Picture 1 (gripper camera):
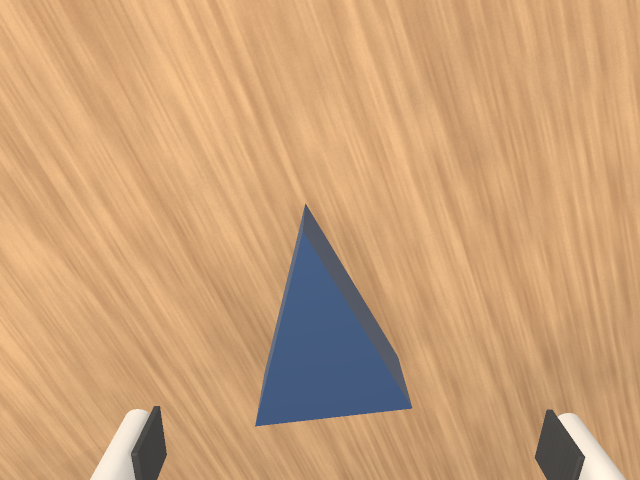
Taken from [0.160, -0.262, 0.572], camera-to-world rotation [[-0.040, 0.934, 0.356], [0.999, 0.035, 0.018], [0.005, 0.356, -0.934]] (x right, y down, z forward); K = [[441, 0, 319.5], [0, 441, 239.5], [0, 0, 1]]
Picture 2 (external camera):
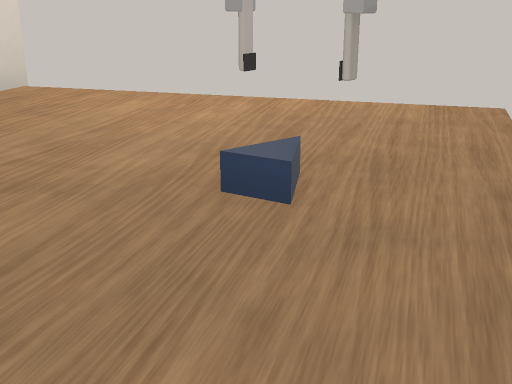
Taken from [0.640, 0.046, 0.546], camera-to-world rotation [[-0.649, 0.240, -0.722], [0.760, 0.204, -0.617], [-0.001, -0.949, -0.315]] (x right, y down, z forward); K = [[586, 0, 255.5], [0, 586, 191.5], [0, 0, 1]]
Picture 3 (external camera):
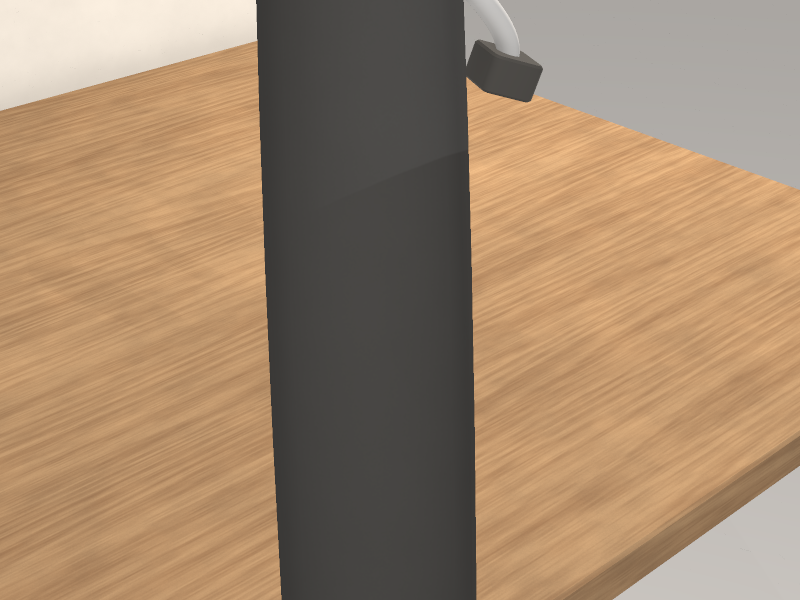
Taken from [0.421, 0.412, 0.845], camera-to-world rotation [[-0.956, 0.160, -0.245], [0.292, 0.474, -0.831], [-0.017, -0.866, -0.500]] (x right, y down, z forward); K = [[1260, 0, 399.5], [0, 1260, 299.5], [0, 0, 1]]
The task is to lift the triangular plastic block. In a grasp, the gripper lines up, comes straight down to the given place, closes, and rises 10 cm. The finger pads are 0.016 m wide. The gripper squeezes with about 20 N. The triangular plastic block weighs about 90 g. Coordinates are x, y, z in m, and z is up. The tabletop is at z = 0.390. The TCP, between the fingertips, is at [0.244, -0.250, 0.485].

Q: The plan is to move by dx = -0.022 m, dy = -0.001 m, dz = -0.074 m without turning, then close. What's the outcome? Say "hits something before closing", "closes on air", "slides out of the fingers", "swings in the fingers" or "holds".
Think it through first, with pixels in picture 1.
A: Open fingertips: [218, 241] and [460, 244]
Their height above the table: 0.021 m
Way in: clear.
The fingers overlap it by 0.015 m from their tips.
Width at the pads: 0.013 m
Once gripped, the pads press on it about 20° from head-on.
Weight: about 90 g
Center of mass: [323, 337], 0.045 m horizontally from the middle of where it's gripped
The pads can hold that.
Answer: holds

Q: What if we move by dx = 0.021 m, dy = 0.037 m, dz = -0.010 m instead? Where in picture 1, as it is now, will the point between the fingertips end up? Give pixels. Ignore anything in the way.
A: [471, 463]
